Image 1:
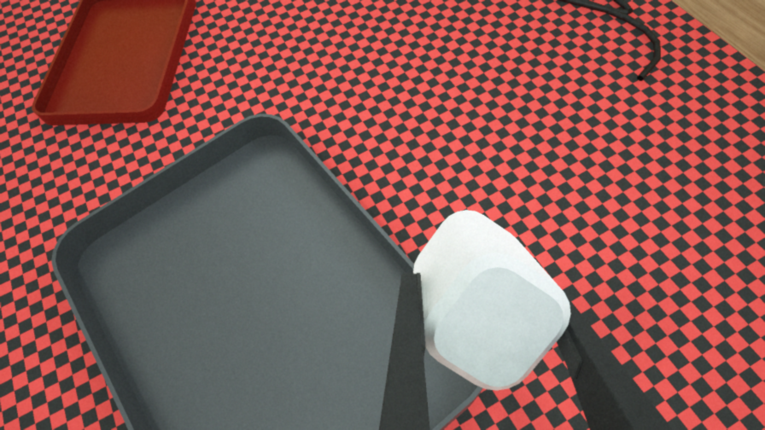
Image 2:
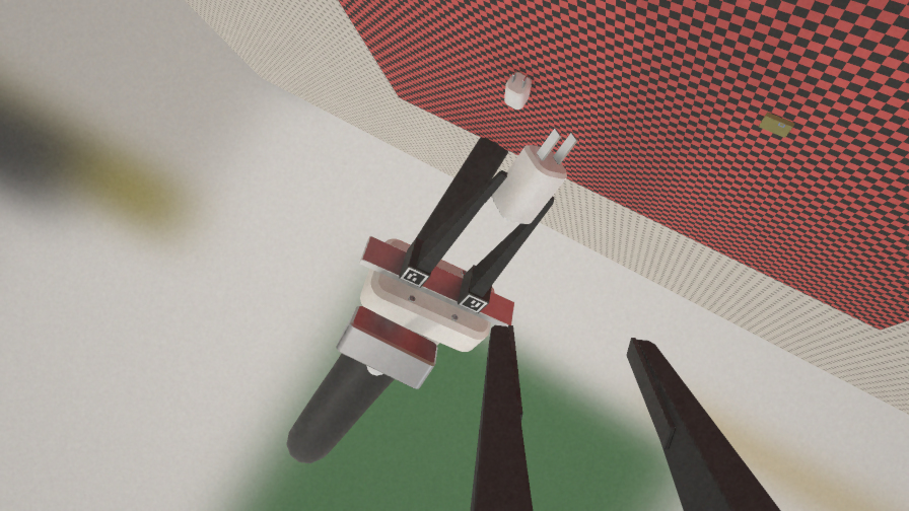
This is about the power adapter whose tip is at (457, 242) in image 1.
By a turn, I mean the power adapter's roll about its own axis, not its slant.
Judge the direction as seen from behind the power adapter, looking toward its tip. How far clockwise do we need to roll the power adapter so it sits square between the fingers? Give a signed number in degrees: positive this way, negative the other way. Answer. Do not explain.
-28
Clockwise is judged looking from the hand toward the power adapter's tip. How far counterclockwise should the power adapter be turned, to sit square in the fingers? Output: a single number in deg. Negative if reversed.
28
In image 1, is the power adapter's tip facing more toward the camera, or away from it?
Away
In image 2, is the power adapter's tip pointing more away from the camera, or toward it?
Toward
